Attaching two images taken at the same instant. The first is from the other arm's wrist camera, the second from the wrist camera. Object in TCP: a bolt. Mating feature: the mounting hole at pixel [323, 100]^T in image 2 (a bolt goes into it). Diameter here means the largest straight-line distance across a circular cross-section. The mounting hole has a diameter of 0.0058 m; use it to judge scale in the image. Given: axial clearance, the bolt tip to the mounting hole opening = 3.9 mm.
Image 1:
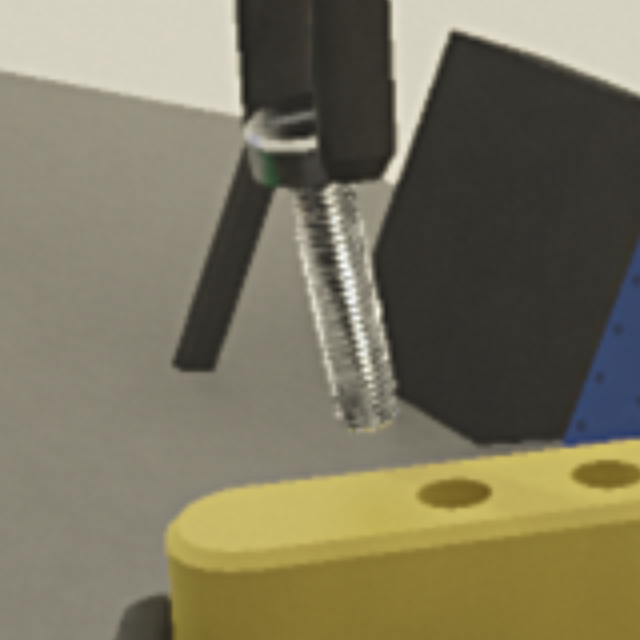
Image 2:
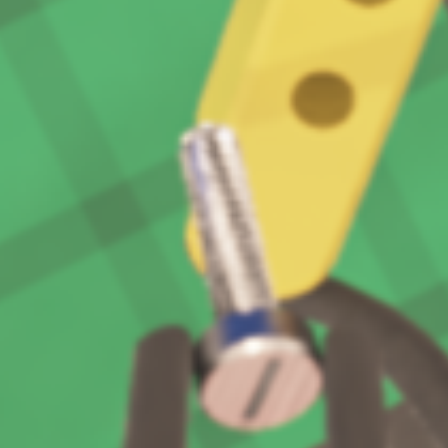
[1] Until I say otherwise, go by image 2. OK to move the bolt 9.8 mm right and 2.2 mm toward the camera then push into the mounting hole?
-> Not yet. Swing the bolt's tail end 10 degrees left and 13 degrees toward the camera, pivoting on its leading end. Then make that move, and guide it straight in.
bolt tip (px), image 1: [368, 415]
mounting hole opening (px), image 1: [454, 493]
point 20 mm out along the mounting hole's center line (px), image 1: [443, 241]
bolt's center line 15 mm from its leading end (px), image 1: [335, 256]
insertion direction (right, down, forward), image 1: [0.04, 0.97, 0.23]
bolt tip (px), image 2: [209, 144]
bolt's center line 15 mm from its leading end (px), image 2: [236, 270]
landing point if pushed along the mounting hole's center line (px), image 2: [210, 122]
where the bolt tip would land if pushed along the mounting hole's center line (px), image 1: [371, 460]

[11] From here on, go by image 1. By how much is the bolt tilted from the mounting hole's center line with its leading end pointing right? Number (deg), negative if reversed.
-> 7
